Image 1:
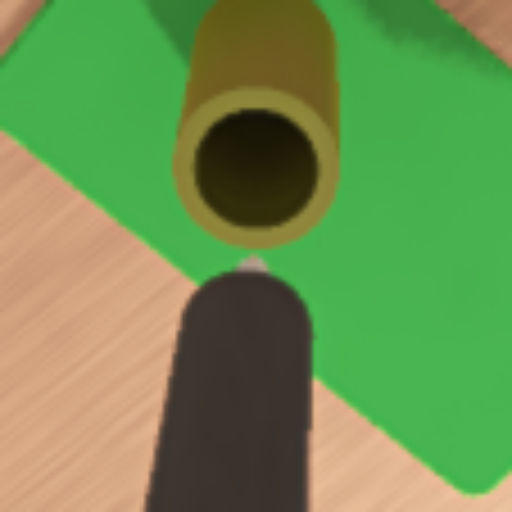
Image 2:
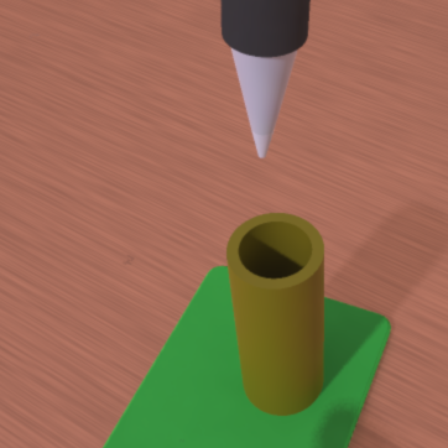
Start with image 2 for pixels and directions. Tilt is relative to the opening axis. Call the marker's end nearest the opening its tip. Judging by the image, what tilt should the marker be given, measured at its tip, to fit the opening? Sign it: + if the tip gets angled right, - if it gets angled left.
4°
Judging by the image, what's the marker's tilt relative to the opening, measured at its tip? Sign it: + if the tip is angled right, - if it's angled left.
-4°
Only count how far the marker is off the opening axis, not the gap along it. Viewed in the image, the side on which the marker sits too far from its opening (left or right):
Left
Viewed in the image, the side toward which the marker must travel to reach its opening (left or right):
Right
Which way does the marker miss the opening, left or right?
left
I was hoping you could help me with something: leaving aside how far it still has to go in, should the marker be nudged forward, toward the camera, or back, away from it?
back
